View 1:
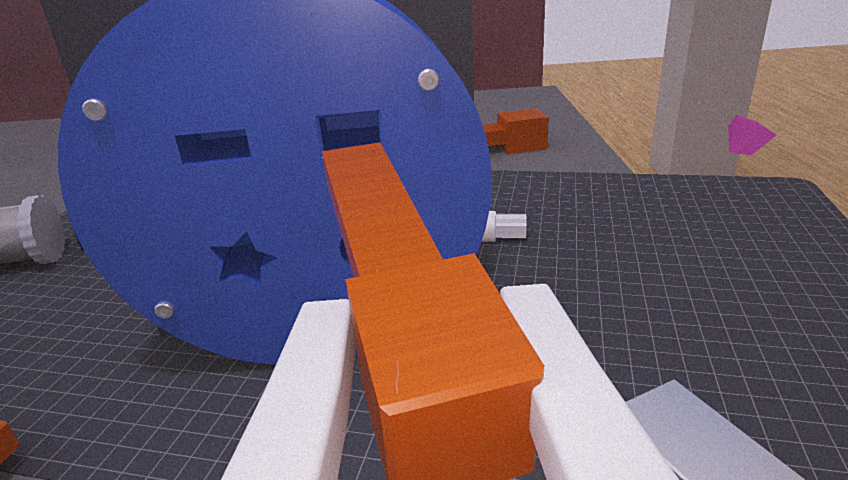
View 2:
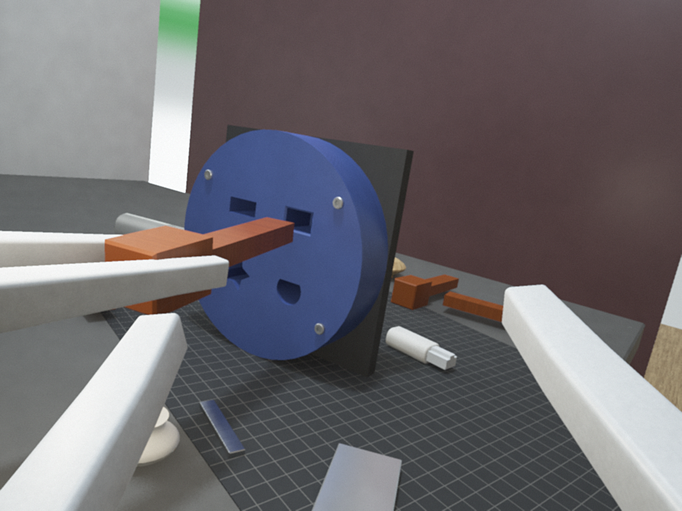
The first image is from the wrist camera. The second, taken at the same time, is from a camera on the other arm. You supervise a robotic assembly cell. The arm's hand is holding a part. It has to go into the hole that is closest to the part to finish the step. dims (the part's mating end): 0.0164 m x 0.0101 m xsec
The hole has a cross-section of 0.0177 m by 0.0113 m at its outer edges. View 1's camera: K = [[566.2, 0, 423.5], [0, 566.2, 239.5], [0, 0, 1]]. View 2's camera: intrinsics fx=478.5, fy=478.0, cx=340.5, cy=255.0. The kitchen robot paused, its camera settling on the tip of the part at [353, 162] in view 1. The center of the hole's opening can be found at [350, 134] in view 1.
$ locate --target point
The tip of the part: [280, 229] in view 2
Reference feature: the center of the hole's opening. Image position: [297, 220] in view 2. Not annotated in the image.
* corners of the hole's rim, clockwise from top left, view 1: [318, 118], [377, 113], [381, 149], [324, 154]
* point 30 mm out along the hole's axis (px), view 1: [350, 169]
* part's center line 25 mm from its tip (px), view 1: [369, 203]
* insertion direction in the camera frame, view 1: [-0.11, -0.47, 0.88]
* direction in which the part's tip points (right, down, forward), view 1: [-0.27, -0.52, 0.81]
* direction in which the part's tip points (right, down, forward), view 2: [0.40, -0.22, 0.89]
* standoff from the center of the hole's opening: 14.7 mm
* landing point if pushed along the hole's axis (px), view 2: [297, 227]
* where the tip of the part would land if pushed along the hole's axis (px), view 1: [353, 145]

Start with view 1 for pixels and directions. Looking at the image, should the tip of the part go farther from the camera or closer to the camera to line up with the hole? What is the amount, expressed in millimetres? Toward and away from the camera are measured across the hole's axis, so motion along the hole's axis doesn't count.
3.7 mm closer

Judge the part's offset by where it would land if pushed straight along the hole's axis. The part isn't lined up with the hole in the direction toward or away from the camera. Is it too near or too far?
Too far

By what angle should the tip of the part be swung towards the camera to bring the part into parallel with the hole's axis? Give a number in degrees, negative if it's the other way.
-4

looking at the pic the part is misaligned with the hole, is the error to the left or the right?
to the right

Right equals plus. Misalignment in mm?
0.8 mm

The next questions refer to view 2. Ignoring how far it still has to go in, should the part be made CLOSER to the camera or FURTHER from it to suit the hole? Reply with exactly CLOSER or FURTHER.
CLOSER
